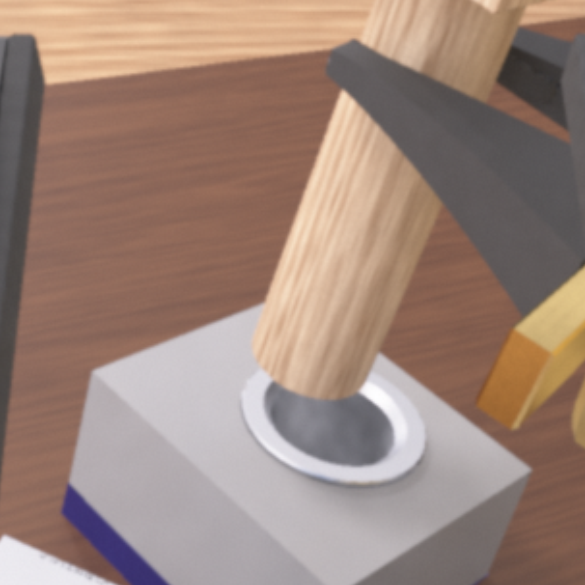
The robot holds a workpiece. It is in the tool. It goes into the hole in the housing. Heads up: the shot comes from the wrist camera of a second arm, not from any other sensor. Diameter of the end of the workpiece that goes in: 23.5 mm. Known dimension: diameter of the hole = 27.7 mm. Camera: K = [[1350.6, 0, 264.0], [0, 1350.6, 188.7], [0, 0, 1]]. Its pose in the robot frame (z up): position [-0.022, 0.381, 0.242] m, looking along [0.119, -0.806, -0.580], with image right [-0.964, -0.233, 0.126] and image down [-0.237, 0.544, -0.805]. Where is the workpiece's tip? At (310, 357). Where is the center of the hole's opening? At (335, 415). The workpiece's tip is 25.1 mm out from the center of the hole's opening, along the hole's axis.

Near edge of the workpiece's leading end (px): (297, 393)
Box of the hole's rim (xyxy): [272, 373, 397, 459]
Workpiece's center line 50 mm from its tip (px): (394, 144)
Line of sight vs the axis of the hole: 52 degrees
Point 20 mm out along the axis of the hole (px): (359, 341)
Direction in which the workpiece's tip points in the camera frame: [-0.28, 0.81, 0.52]
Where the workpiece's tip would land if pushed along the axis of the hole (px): (280, 453)
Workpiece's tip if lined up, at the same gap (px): (365, 322)

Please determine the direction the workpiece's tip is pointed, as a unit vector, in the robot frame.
[0.14, 0.09, -0.99]

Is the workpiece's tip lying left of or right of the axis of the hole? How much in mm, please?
Left, 8.4 mm

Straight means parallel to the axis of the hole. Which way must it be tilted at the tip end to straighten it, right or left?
right

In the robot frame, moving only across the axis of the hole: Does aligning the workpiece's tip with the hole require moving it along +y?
No

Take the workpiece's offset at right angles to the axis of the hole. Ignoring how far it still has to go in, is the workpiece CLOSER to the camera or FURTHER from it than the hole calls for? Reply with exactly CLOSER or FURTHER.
CLOSER

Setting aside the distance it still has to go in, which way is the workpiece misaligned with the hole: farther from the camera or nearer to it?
Nearer

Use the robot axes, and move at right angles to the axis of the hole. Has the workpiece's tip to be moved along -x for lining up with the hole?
Yes

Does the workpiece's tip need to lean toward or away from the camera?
It needs to lean toward the camera.

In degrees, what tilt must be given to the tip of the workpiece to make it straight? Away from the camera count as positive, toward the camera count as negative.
-2°
